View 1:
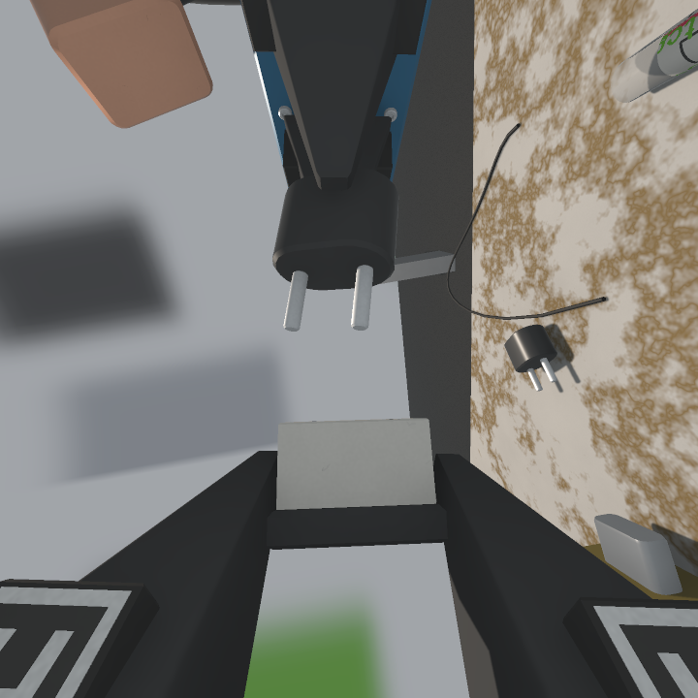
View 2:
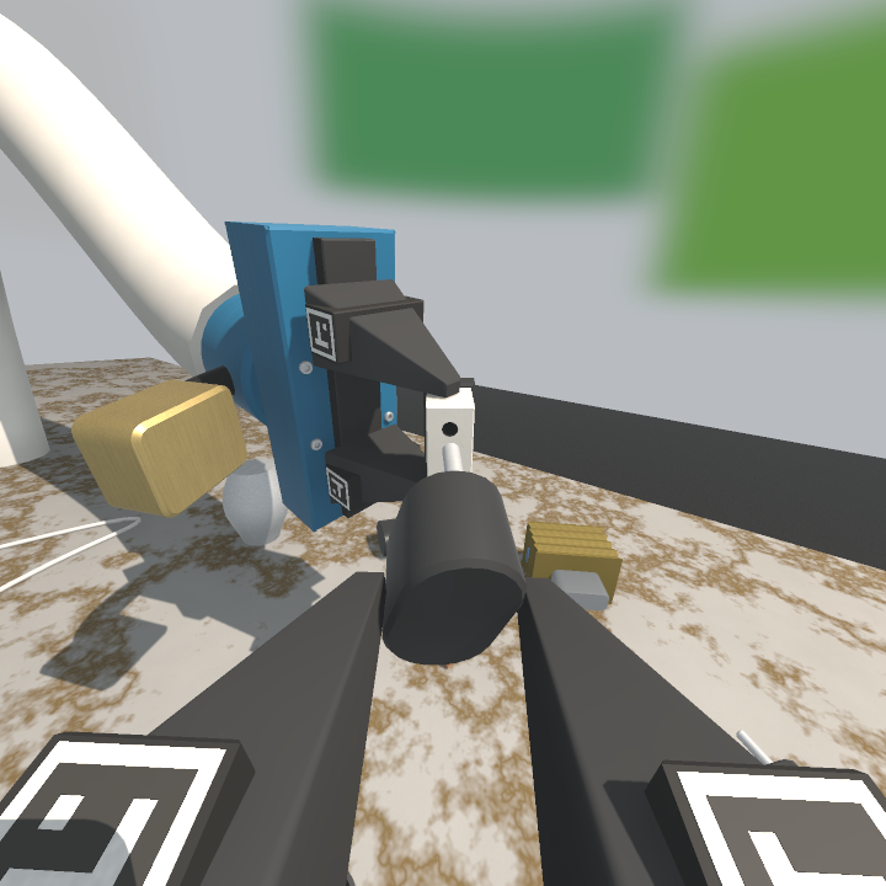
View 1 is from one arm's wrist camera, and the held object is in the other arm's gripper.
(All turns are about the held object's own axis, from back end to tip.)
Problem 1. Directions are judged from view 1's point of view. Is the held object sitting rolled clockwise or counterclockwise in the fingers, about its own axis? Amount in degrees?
counterclockwise, 19 deg
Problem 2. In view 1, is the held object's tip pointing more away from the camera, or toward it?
toward
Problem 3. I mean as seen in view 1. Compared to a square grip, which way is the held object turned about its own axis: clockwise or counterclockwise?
counterclockwise
